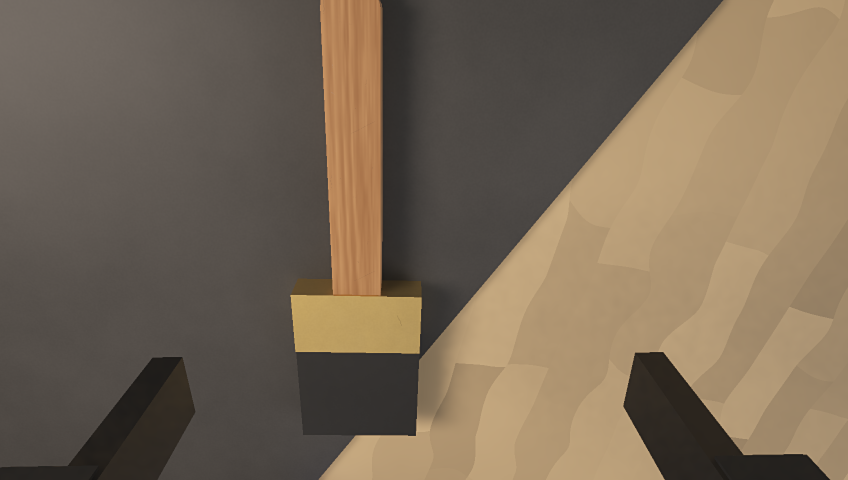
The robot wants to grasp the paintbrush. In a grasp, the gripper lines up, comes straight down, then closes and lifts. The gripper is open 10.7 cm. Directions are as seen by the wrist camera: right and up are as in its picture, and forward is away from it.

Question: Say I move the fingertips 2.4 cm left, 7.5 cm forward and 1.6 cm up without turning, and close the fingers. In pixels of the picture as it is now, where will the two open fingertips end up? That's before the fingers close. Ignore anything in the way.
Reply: (220, 287) and (488, 285)

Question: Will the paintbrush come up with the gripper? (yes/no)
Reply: yes

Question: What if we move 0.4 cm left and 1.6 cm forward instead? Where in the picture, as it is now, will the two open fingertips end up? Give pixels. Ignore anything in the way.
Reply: (203, 367) and (588, 363)

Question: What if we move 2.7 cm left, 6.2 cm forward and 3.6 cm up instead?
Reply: (199, 237) and (487, 236)
